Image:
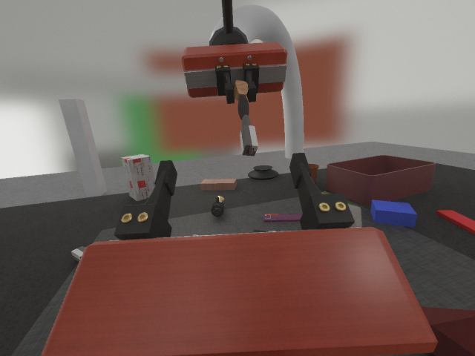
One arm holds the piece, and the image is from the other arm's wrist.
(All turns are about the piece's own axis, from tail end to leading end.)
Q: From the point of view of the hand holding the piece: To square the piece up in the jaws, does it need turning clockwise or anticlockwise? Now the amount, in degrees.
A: Clockwise, 14°
